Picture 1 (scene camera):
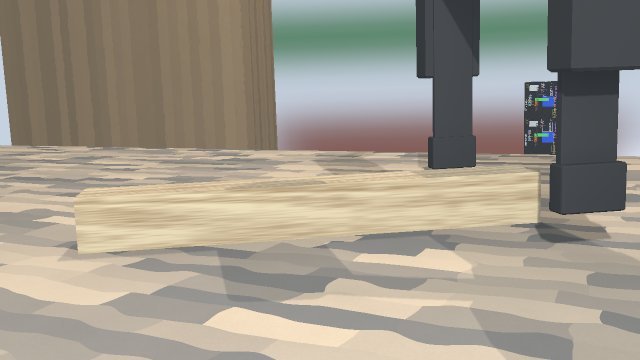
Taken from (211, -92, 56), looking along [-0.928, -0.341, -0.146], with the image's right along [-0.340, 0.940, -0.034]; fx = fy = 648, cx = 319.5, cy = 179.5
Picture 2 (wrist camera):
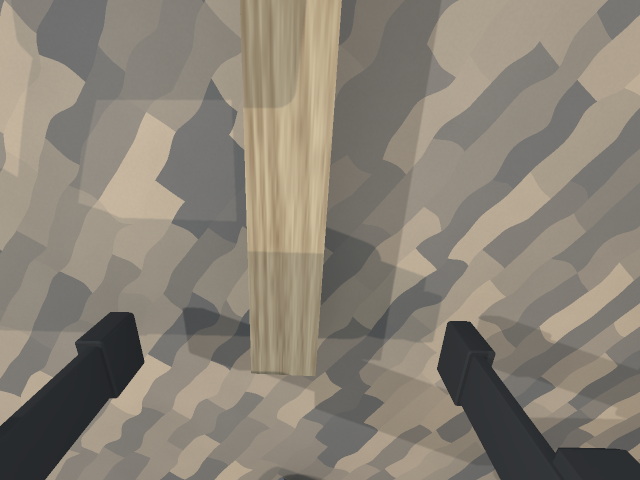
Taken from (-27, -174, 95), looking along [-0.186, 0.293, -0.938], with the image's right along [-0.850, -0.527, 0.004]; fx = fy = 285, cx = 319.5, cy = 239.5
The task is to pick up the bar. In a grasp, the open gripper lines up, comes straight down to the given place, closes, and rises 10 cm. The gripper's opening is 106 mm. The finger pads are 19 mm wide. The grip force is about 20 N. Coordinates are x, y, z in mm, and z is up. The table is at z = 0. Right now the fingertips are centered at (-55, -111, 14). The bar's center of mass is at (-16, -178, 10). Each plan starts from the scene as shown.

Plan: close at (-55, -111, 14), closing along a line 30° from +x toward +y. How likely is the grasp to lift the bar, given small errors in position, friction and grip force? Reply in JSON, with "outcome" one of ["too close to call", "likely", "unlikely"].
{"outcome": "likely"}

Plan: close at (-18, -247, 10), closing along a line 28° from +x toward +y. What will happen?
It's held firmly, and lifts cleanly.

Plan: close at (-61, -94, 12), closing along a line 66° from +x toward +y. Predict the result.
A finger catches its edge, and pushes it aside.
